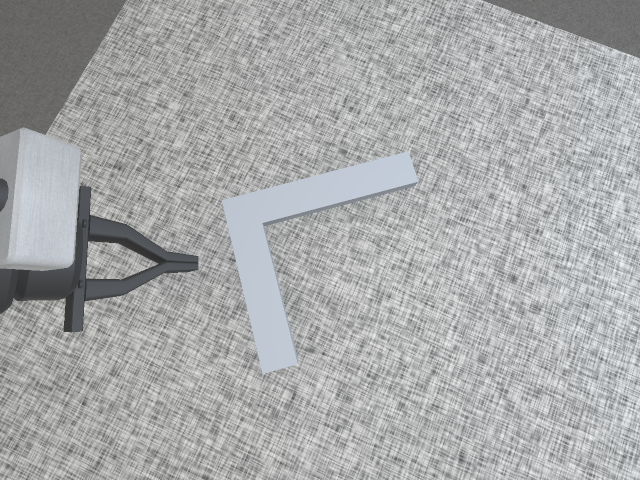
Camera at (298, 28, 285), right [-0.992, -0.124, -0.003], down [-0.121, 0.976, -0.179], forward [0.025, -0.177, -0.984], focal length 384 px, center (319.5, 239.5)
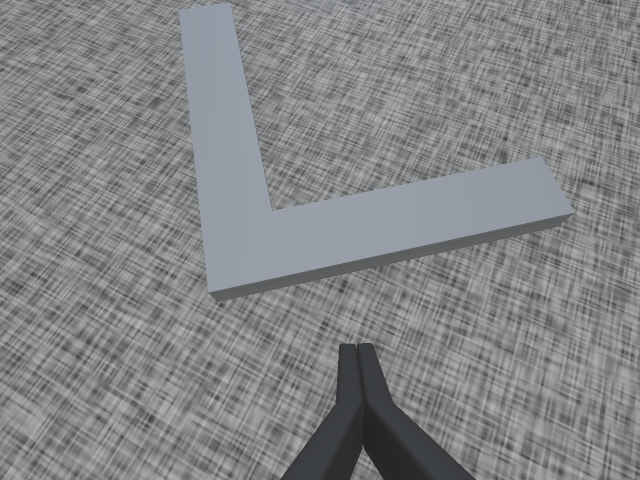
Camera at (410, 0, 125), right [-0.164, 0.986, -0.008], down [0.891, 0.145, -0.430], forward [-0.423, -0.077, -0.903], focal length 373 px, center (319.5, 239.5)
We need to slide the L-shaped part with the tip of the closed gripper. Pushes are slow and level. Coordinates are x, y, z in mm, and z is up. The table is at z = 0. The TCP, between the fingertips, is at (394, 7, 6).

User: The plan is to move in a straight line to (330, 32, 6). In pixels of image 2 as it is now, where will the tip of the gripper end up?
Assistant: (442, 198)

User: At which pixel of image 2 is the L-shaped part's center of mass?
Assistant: (299, 161)

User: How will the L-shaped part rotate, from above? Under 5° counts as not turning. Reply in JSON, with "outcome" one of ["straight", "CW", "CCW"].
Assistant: {"outcome": "CCW"}
